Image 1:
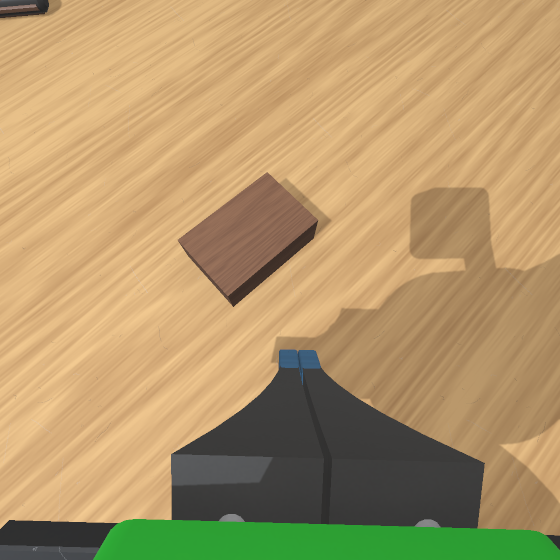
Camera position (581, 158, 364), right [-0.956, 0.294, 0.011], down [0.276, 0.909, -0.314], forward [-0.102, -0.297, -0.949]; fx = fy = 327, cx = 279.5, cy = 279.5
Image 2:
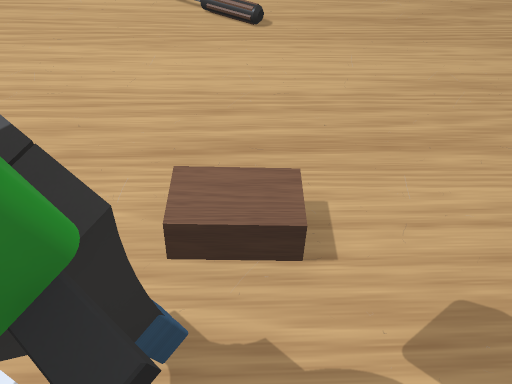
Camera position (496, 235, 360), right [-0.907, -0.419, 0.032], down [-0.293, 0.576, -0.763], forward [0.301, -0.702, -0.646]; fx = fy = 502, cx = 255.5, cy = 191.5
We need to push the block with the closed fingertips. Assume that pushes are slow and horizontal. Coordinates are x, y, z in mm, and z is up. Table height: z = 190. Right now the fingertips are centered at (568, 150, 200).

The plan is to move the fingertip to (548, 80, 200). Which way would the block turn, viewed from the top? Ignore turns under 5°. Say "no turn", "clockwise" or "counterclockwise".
counterclockwise
